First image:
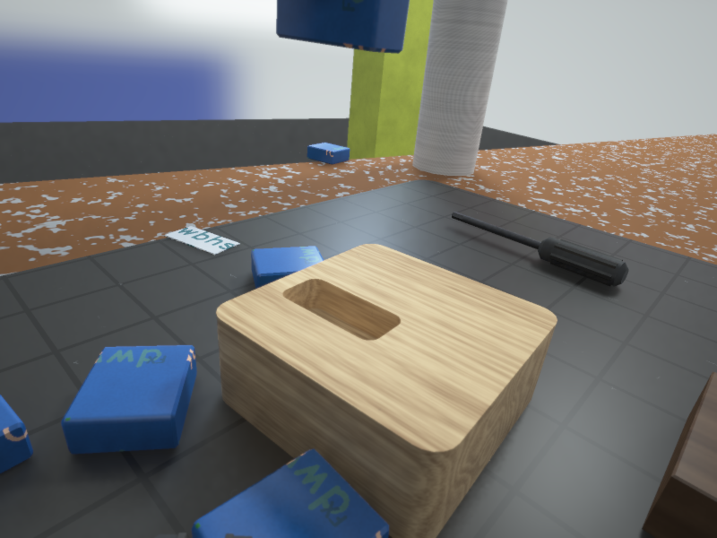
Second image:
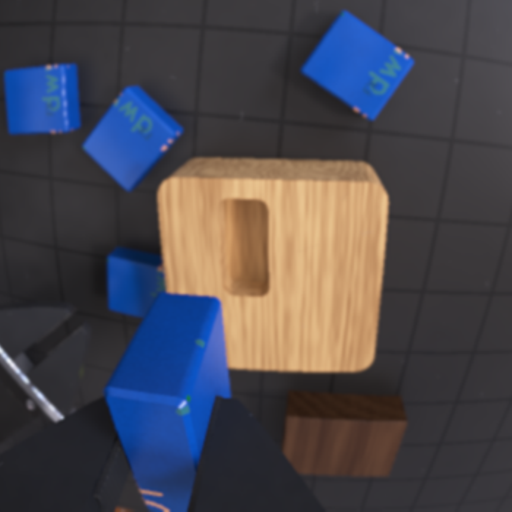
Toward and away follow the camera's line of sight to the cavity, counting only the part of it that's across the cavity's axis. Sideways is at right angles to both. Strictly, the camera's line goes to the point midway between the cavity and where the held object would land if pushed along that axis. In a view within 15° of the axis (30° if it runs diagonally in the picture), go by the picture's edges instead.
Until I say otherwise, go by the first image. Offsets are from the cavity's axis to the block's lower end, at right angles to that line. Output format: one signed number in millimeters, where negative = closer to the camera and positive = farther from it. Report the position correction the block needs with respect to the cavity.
-6.0
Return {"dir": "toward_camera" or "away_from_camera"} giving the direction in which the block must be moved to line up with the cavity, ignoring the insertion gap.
{"dir": "toward_camera"}
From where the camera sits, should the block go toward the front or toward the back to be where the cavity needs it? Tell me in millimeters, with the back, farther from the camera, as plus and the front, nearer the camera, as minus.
-6.0 mm
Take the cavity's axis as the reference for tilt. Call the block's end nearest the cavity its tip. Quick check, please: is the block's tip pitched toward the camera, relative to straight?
No
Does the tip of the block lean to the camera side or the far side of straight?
It leans to the far side, by 1.6°.
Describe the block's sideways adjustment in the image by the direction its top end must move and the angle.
Left, 1.6°
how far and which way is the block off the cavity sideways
6.2 mm left
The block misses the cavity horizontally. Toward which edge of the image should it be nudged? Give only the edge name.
right
